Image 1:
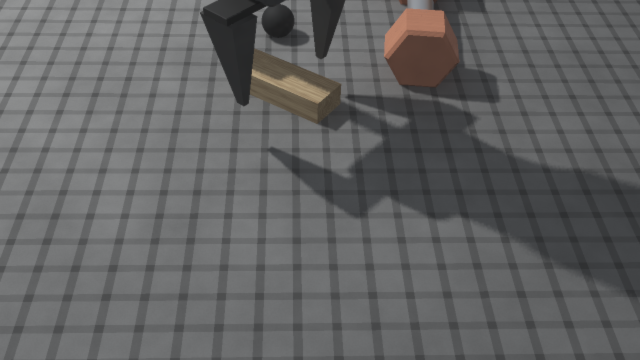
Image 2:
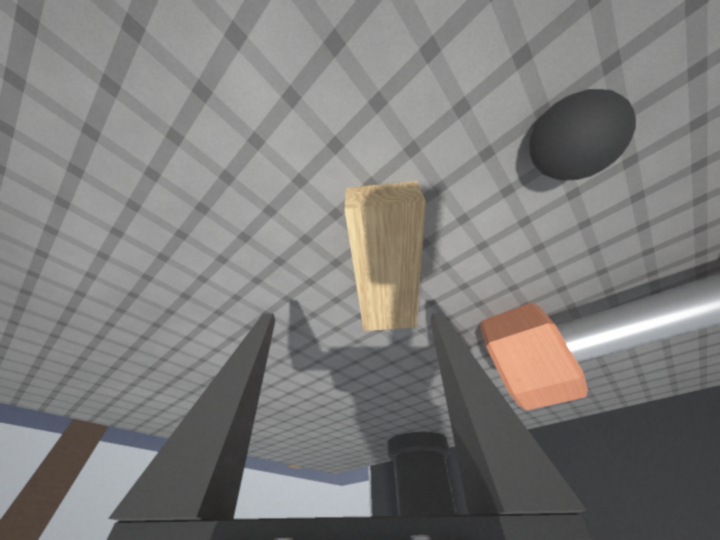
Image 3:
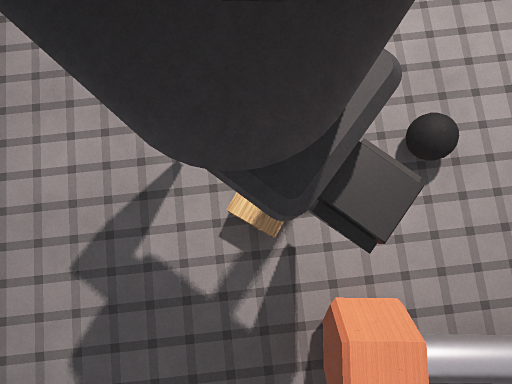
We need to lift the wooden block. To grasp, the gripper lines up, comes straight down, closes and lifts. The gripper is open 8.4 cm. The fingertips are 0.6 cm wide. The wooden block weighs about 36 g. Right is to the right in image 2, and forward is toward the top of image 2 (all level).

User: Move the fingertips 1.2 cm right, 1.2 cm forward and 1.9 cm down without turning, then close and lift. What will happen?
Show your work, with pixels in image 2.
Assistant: Open fingertips: [299, 274] and [449, 275]
Their height above the table: 1.3 cm
Way in: clear.
The fingers overlap it by 0.8 cm from their tips.
Width at the pads: 3.4 cm
Once gripped, the pads press on it head-on.
Weight: about 36 g
Center of mass: [386, 267], 0.3 cm horizontally from the middle of where it's gripped
The pads can hold that.
Answer: It's held firmly, and lifts cleanly.

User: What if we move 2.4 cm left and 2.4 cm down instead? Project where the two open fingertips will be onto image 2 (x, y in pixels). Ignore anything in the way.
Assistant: [243, 285] and [383, 285]

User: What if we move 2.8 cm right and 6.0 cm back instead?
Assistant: [334, 370] and [456, 369]
